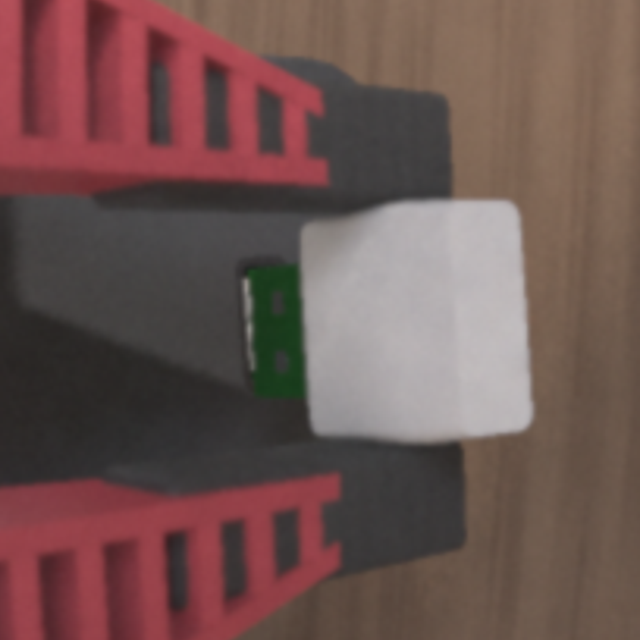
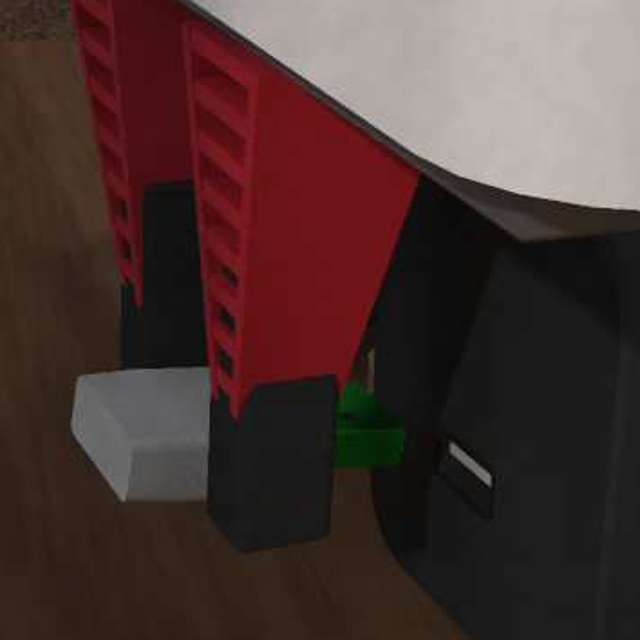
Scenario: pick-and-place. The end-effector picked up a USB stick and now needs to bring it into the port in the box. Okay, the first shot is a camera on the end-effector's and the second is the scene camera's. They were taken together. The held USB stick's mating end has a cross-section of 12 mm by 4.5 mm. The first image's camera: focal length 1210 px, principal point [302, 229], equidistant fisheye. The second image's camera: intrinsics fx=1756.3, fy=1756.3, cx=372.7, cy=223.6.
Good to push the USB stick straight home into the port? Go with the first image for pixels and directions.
No. Swing the USB stick's back end 7° to the far side, pivoting on its tip. Roll it 3° counterclockwise, as seen from its back end. Shift the USB stick 1.0 mm toward the top of the picture and 7.7 mm to the far side. Then slide it straight in.

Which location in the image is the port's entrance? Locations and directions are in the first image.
[266, 323]

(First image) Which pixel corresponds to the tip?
[270, 332]

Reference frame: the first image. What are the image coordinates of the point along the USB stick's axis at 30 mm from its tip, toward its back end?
[470, 318]

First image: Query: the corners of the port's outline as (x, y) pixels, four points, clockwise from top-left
[242, 266], [280, 263], [289, 379], [251, 384]

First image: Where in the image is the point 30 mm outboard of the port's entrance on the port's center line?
[471, 318]

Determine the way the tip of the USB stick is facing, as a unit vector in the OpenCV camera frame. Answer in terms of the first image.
[-0.52, 0.11, 0.85]

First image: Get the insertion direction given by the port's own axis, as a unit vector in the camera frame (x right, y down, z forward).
[-0.62, 0.07, 0.78]

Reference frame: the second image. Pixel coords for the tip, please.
[379, 422]

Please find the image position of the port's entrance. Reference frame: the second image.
[463, 472]

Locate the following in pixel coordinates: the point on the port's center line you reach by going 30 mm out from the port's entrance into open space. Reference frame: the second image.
[217, 514]

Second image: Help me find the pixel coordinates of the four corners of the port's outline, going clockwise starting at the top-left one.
[439, 430], [491, 475], [488, 515], [437, 469]

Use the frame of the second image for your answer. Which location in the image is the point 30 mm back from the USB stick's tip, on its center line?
[123, 435]

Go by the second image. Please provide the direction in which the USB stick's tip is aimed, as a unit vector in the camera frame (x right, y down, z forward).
[0.87, 0.01, 0.49]

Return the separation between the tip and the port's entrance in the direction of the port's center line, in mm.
11.0 mm

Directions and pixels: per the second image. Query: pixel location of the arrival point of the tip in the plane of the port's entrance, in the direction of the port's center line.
[466, 408]

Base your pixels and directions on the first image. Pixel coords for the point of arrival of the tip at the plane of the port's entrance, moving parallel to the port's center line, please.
[205, 333]
